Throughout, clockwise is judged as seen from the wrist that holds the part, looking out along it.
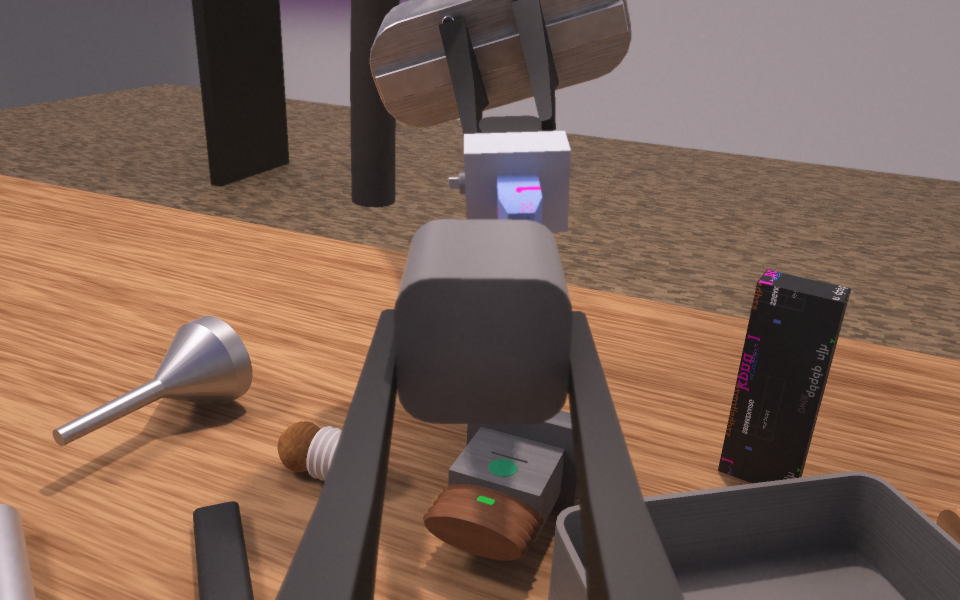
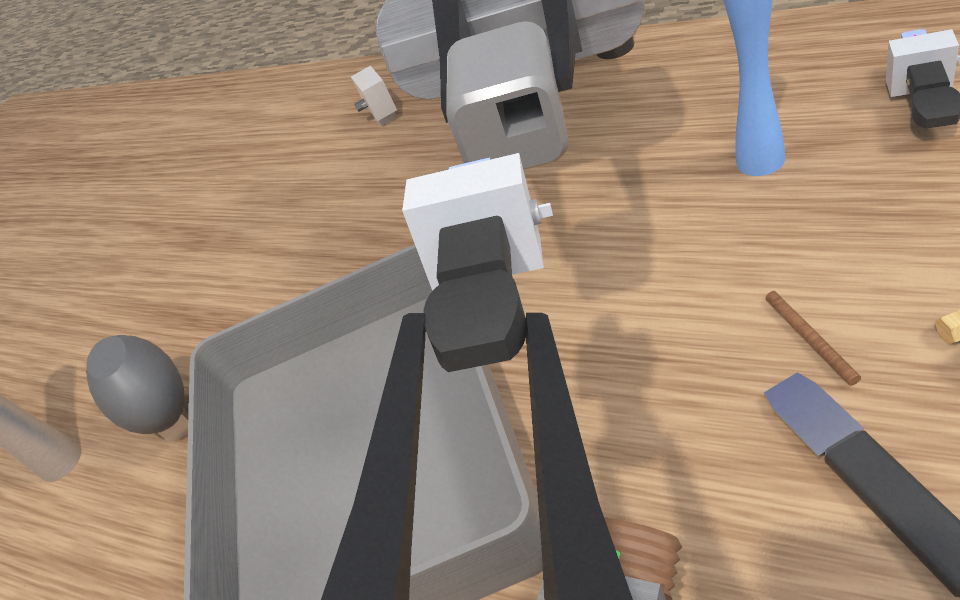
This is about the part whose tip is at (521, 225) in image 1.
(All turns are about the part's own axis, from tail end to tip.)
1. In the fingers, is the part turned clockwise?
No

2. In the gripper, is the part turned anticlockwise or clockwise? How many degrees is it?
Anticlockwise, 14.6 degrees
